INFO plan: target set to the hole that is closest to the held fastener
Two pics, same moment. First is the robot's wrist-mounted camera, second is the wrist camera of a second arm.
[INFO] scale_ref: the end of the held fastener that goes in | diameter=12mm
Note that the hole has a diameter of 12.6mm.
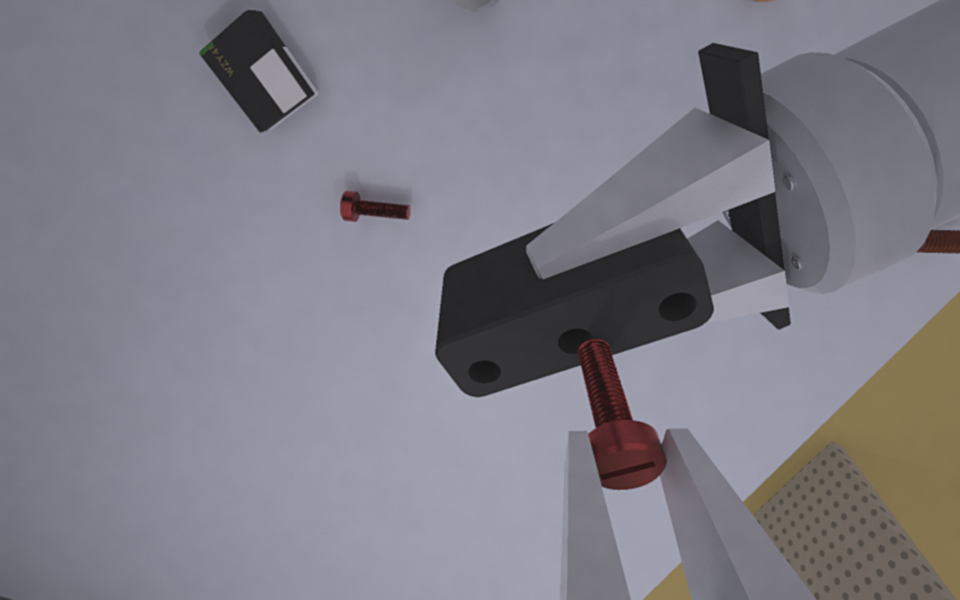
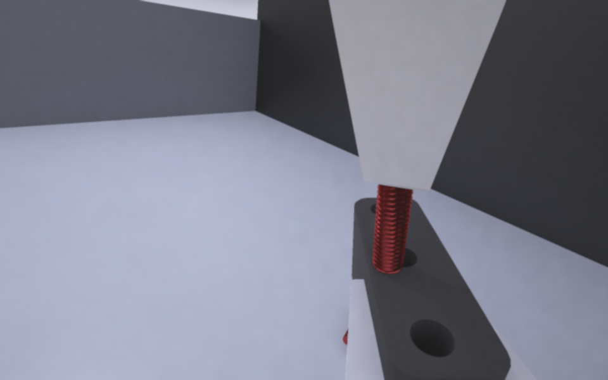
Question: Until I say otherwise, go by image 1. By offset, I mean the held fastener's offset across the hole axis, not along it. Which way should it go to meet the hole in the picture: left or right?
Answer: Left

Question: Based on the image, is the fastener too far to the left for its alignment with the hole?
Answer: No

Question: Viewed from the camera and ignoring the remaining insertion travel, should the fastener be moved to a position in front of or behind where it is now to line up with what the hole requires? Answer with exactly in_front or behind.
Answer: in_front

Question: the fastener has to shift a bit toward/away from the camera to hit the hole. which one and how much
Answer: toward, 5.7 mm
